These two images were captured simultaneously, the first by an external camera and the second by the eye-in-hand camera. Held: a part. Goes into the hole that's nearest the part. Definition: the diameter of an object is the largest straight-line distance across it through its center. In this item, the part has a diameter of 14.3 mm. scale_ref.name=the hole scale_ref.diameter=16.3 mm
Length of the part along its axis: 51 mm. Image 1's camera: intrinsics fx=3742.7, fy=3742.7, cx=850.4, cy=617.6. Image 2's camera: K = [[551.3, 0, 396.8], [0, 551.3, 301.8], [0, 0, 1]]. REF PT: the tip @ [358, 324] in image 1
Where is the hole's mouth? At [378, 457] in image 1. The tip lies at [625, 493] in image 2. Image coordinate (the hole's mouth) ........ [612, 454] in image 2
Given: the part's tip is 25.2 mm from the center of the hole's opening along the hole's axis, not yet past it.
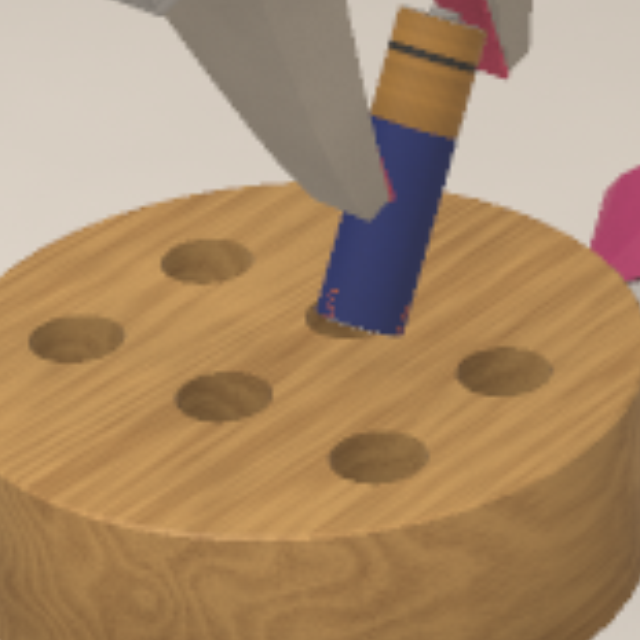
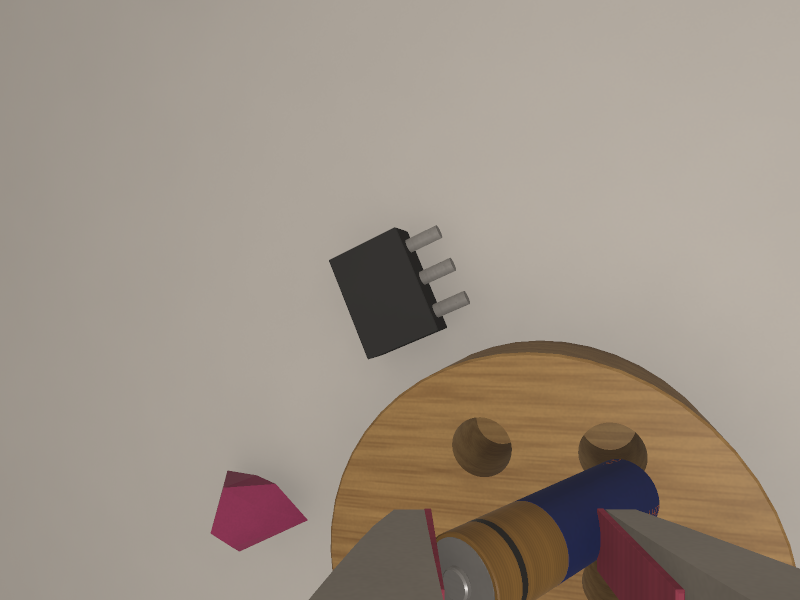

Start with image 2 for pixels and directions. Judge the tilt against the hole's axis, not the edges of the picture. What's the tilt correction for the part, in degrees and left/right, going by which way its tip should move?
30° left
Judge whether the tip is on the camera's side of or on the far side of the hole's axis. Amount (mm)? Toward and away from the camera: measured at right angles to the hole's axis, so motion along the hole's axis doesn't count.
Far side, 1.1 mm
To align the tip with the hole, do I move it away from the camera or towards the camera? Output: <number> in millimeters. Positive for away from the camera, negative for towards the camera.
-1.1
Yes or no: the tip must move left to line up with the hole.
Yes
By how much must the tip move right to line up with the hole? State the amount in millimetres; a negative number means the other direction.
-1.5
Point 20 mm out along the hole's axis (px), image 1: [371, 350]
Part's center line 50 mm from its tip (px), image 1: [443, 17]
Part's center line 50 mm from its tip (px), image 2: [459, 582]
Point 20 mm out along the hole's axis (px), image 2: [615, 480]
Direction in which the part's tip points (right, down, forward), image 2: [0.76, -0.04, 0.65]
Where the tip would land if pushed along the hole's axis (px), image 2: [619, 458]
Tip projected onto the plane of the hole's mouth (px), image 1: [367, 459]
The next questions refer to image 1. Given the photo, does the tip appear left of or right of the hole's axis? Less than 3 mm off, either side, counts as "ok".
ok
